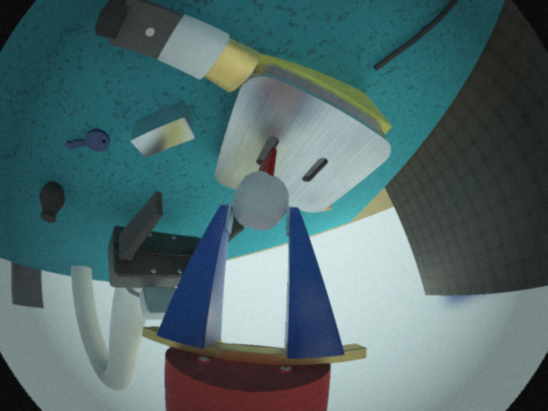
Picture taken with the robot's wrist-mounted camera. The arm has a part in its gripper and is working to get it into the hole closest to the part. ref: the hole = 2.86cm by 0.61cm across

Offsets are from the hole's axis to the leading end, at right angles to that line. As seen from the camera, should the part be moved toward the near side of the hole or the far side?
near
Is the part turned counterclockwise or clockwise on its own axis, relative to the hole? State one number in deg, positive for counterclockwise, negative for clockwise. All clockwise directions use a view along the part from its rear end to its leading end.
-2
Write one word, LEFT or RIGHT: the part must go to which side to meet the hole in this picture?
LEFT
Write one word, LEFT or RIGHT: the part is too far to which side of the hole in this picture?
RIGHT
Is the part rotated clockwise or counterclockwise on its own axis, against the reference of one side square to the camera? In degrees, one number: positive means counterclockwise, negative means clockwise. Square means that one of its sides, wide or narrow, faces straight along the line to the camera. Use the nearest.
-16
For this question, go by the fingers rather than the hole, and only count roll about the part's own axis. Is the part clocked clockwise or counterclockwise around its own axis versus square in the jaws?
Clockwise
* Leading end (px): [267, 159]
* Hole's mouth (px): [266, 152]
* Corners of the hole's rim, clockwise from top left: [270, 136], [279, 140], [263, 165], [256, 163]
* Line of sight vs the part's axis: 46 degrees
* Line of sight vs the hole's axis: 43 degrees
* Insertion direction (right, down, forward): [0.10, -0.84, 0.53]
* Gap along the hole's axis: 4 mm
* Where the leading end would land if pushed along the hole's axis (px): [268, 155]
